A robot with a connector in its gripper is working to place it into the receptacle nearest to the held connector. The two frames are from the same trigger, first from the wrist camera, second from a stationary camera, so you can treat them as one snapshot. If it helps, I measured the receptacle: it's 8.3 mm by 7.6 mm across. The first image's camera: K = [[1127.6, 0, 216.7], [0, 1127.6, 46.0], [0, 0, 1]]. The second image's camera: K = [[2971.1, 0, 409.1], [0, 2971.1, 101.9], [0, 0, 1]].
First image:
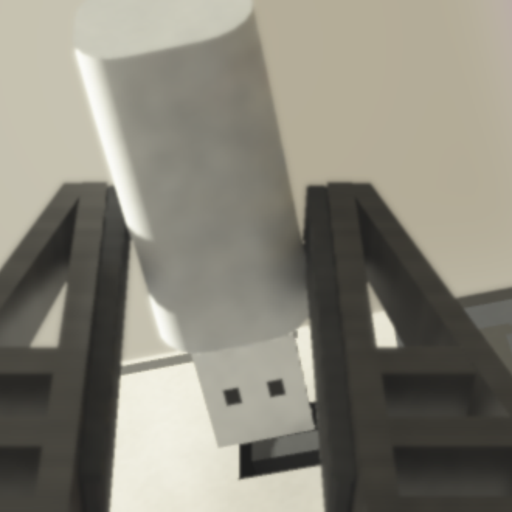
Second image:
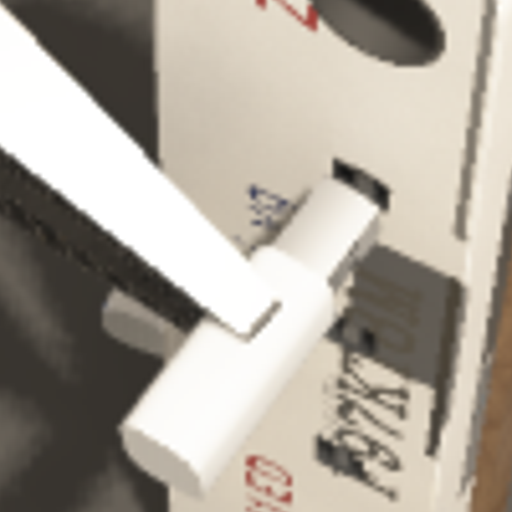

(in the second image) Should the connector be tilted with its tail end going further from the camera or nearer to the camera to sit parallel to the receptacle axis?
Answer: nearer

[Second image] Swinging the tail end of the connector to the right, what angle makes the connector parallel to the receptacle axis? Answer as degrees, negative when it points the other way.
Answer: +5

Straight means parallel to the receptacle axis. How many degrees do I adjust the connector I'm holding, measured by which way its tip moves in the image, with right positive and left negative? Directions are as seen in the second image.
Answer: -5°

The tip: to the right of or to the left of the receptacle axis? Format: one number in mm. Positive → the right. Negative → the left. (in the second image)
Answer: 0

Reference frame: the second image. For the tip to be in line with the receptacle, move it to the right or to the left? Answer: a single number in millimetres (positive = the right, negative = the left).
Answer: 0

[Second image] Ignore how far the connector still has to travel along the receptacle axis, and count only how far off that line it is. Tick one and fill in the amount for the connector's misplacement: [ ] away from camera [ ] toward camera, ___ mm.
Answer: Toward camera, 1 mm

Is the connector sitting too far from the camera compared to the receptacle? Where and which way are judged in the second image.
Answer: No

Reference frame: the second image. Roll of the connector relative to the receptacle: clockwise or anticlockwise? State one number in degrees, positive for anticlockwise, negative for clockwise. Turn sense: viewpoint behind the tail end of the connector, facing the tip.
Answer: +5

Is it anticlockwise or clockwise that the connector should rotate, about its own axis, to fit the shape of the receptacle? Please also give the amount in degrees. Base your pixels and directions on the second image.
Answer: 5° clockwise

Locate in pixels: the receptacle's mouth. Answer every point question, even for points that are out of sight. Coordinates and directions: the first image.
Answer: [286, 437]

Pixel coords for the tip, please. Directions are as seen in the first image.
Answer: [262, 406]

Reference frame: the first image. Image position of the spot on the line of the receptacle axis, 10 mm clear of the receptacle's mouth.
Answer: [257, 345]

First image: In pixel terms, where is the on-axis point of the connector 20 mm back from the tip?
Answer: [216, 224]

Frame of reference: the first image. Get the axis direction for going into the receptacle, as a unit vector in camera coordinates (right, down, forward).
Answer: [0.26, 0.89, 0.39]

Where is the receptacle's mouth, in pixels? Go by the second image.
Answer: [361, 188]

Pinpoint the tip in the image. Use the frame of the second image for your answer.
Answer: [355, 204]

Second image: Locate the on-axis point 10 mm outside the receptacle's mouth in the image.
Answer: [321, 253]

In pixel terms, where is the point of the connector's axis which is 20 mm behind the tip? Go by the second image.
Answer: [258, 334]

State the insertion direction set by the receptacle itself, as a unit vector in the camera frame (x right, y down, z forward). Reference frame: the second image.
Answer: [0.45, -0.74, 0.50]

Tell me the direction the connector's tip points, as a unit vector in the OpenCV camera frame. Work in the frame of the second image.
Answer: [0.55, -0.72, 0.42]

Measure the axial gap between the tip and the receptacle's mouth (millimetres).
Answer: 3

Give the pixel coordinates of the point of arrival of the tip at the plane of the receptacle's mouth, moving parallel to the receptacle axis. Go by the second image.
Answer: [367, 184]

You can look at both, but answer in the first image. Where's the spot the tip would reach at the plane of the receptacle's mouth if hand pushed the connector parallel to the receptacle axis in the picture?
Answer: [270, 434]

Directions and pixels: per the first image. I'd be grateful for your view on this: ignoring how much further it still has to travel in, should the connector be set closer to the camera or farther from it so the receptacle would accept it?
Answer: closer

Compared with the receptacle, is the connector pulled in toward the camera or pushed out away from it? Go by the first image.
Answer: Pushed out
